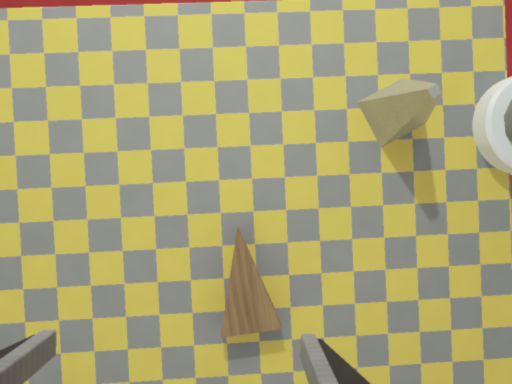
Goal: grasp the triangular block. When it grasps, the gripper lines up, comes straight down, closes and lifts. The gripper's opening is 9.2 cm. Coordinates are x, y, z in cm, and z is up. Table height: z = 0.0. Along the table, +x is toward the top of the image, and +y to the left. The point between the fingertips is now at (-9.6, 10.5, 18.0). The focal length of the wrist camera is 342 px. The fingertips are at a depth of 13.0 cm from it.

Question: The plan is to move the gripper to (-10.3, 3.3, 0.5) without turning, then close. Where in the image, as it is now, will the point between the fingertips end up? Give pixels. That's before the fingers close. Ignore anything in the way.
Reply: (297, 261)

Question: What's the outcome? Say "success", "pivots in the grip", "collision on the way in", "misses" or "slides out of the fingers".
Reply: collision on the way in
